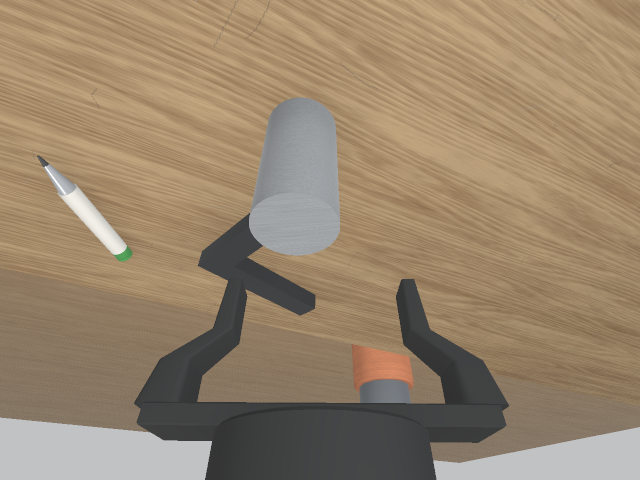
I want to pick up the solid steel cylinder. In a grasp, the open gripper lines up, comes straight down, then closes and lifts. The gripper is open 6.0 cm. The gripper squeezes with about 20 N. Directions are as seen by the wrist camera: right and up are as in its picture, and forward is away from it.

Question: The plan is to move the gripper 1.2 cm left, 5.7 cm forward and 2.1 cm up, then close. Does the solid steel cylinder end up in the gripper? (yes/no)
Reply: no
